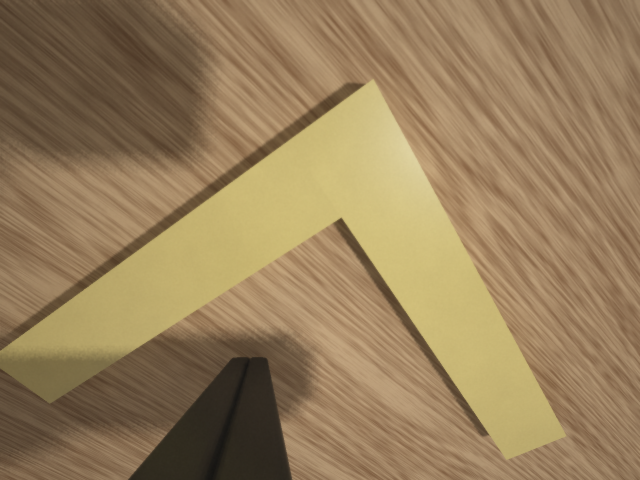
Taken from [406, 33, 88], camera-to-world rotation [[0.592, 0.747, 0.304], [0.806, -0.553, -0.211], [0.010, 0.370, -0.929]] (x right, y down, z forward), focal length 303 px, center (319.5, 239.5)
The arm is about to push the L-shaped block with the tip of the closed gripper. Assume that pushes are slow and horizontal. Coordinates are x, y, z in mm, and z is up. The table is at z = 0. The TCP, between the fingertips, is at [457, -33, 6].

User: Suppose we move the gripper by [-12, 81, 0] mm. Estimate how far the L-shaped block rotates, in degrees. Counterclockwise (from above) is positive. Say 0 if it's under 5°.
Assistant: 0
